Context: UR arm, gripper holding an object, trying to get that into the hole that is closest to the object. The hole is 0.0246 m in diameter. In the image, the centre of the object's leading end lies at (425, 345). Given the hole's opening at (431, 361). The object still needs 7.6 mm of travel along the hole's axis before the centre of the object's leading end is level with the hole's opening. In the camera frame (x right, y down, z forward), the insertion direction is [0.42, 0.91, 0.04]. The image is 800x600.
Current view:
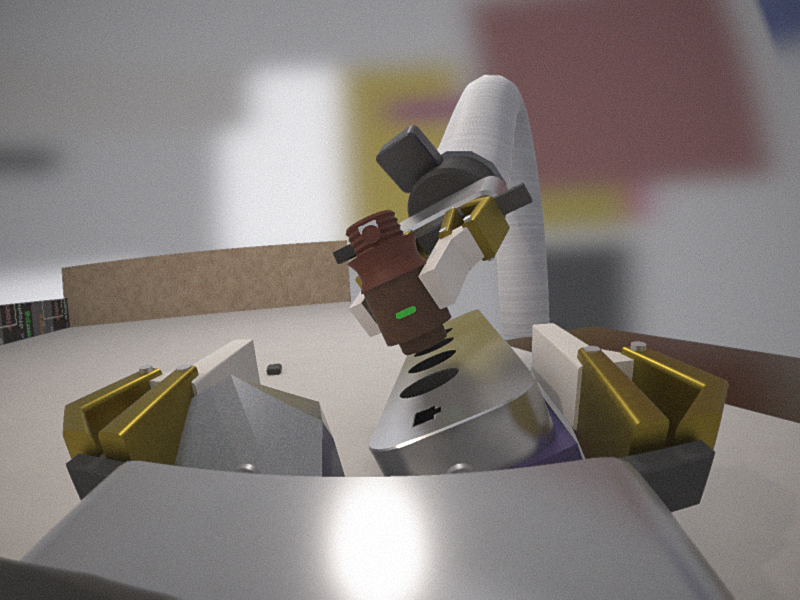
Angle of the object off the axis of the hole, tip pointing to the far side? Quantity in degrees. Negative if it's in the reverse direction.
0
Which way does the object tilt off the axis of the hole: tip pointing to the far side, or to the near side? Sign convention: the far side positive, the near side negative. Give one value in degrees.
0
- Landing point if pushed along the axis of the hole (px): (432, 358)
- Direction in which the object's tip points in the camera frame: [0.42, 0.91, 0.04]
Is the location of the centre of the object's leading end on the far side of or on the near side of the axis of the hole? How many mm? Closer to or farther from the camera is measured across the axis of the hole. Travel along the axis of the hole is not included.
Can't tell exactly from this view: probably between 1.0 mm to the near side and 10.0 mm to the far side. I'd look again from closer, or from another side.
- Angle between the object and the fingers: 71°
